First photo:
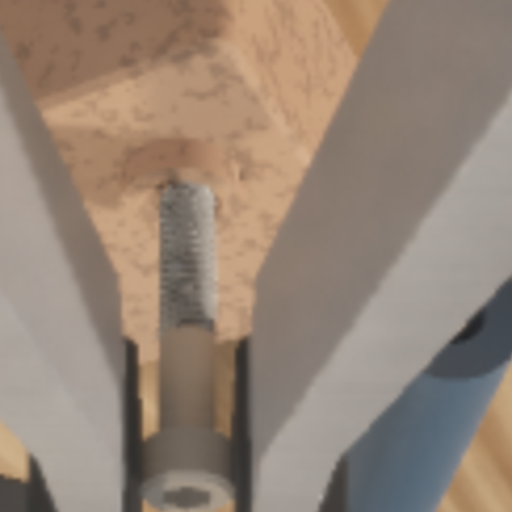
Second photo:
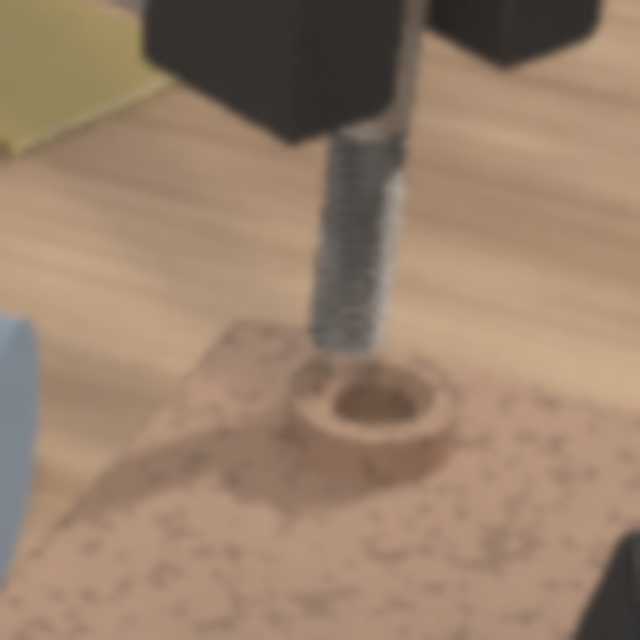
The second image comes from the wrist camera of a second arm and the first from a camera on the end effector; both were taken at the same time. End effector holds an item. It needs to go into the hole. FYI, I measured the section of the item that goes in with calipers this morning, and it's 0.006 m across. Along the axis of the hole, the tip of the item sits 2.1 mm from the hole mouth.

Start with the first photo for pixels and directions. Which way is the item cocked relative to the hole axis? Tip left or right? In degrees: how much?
0°
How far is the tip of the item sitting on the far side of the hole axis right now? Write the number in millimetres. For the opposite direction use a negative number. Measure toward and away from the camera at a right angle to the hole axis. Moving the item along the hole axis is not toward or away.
-4.5
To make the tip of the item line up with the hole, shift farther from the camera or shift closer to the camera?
Farther
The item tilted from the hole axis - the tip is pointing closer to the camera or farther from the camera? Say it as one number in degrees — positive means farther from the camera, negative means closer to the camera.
0
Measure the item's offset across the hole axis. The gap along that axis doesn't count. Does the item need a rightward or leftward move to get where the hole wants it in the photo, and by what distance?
Leftward, 0.8 mm
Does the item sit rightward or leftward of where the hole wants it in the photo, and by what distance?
Rightward, 0.8 mm
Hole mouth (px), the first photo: (180, 206)
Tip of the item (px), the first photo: (187, 197)
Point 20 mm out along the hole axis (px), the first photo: (179, 367)
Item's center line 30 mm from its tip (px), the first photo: (187, 452)
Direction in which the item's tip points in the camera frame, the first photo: [0.00, -0.94, 0.35]
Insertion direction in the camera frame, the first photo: [0.00, -0.94, 0.35]
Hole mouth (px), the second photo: (374, 393)
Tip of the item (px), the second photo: (346, 340)
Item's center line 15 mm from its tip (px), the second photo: (367, 153)
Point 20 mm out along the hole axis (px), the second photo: (406, 142)
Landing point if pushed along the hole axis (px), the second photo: (343, 364)
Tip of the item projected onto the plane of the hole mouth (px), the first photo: (187, 180)
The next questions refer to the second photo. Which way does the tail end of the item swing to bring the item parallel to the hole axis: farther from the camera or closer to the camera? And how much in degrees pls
0°
